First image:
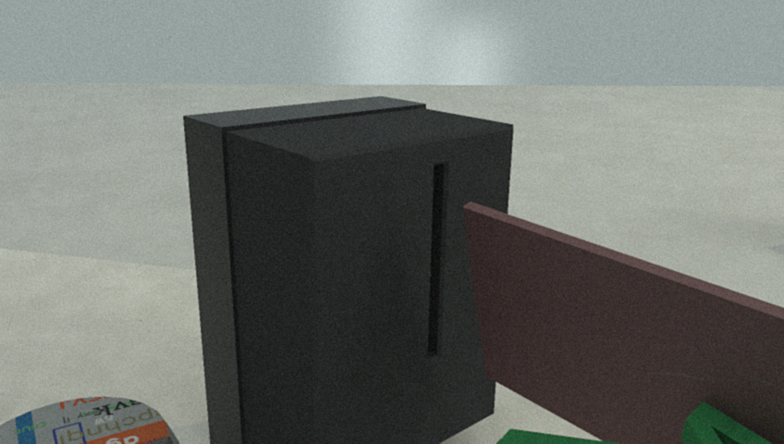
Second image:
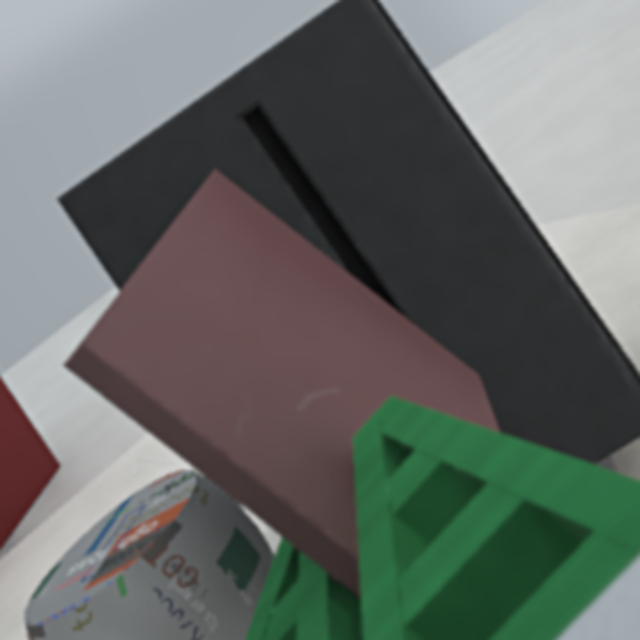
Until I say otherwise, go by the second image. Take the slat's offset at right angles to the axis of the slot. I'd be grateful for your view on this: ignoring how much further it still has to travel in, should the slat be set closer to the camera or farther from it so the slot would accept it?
closer

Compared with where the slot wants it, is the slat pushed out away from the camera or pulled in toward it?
Pushed out

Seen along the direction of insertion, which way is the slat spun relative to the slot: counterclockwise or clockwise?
It's spun counterclockwise.

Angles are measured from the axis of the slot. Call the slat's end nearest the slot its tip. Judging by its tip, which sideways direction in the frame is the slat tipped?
Left

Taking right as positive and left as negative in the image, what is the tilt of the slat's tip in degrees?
-4°

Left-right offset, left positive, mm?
-2.0 mm

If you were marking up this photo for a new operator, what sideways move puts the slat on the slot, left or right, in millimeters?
Left, 2.0 mm
